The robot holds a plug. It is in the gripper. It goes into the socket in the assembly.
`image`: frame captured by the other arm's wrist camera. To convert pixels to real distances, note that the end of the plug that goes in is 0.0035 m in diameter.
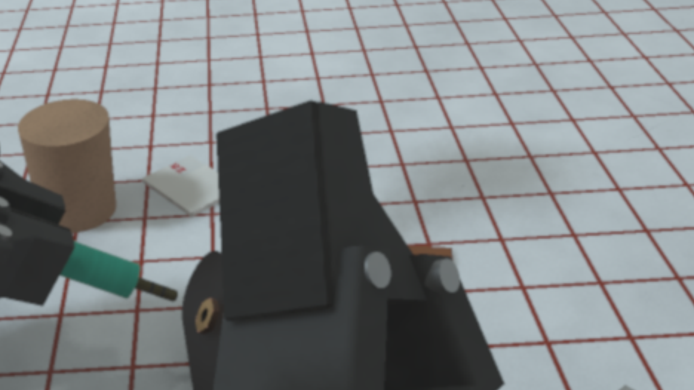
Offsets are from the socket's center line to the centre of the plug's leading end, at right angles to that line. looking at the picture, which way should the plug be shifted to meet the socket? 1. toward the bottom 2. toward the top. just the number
1
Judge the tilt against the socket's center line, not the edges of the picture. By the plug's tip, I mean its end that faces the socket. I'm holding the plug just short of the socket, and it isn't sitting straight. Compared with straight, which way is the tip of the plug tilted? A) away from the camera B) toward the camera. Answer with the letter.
B
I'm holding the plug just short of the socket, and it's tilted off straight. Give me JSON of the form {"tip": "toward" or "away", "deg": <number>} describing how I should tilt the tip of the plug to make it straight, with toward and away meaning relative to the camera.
{"tip": "away", "deg": 3}
